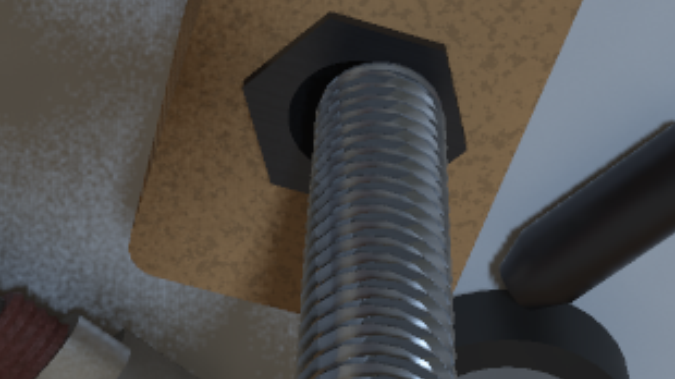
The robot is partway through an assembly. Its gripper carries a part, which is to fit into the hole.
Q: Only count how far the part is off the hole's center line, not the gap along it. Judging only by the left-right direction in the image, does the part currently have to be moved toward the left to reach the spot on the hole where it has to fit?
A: Yes

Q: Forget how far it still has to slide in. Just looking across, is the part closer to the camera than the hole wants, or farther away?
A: closer

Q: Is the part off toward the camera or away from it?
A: toward

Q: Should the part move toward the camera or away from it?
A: away
